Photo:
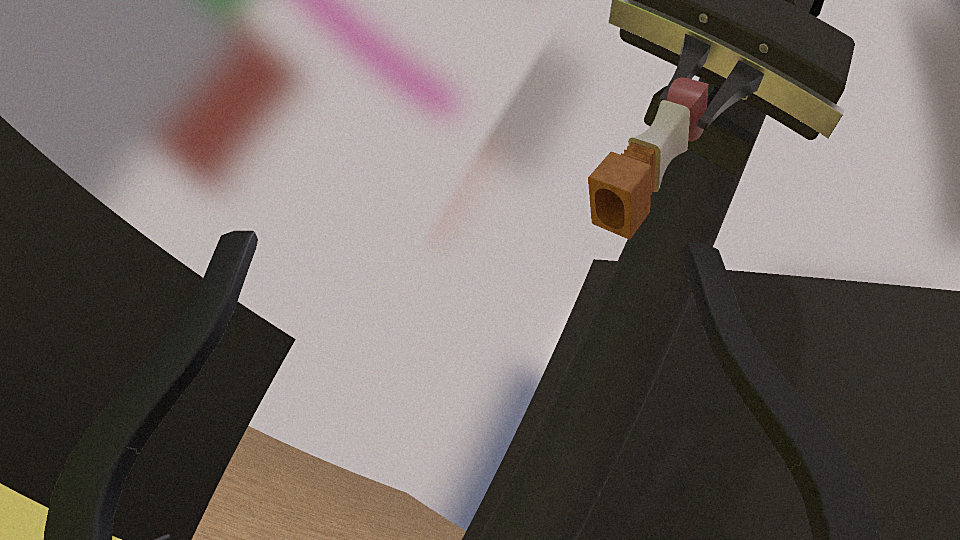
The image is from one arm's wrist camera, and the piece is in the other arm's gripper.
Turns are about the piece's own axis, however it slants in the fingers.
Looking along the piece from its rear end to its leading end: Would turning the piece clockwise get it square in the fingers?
No
